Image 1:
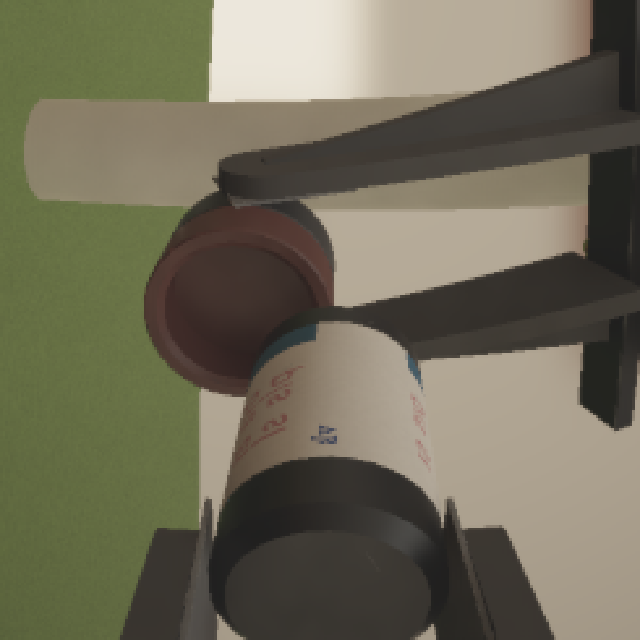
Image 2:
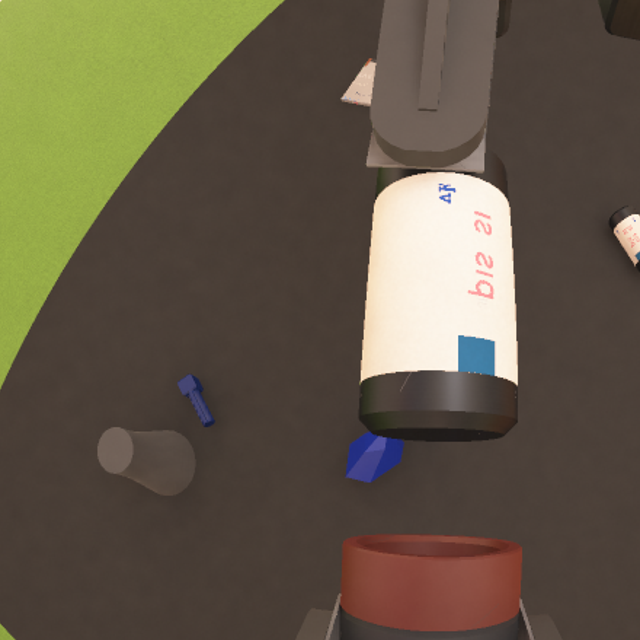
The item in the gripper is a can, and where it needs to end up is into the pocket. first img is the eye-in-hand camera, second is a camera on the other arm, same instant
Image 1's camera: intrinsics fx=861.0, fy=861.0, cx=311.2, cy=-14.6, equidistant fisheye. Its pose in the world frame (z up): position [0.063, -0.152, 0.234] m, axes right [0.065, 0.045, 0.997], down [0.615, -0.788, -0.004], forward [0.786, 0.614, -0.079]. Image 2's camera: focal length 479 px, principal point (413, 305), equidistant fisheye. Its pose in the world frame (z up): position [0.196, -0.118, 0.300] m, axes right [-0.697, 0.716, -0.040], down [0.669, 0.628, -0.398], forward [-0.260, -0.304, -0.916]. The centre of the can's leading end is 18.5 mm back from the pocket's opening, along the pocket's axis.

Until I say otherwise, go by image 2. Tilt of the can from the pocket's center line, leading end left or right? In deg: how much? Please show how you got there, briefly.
Leading end at (437, 435)
30 mm back along its center line: (441, 255)
If it were straight, that would be at (442, 254)
The difference has a component of 0.8 px left
At about 5.92 px/mm, that's 0.8 / 5.92 = 0.1 mm
Its tail end leans asin(0.1 / 30) = 0° that way
Final answer: 0°

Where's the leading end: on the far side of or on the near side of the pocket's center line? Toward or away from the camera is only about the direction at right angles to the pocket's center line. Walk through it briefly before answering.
Image 2: leading end at (437, 435), pocket at (432, 544)
Image 1: leading end at (336, 372), pocket at (237, 317)
Let g be the gap along the axis, d the offset away from image 2's camera, and s the offset to the right in image 2
s ≈ 0.2 mm
In image 2 it looks 16.2 mm out along the axis: 0.99 g + 0.13 d = 16.2
In image 1 it looks 15.9 mm across the axis (right is positive): -0.97 d - 0.26 s = 15.9
Solving: g = 18.5 mm, d = -16.4 mm
Final answer: Near side

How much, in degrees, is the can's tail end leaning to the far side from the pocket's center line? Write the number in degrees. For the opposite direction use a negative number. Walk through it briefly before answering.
If it were straight, the can would be seen about 95° from end-on
It's seen about 96° from end-on
Its tail end leans 96 - 95 = 1° to the far side, so its leading end points to the near side
Final answer: 1
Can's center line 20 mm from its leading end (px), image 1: (333, 449)
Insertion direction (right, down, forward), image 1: [0.03, -0.07, 1.00]
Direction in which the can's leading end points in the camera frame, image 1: [0.04, -0.07, 1.00]
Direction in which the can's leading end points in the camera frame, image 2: [-0.04, 0.93, -0.36]
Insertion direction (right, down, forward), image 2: [-0.04, 0.93, -0.36]
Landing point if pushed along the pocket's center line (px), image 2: (433, 558)
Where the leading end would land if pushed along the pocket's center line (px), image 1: (337, 318)
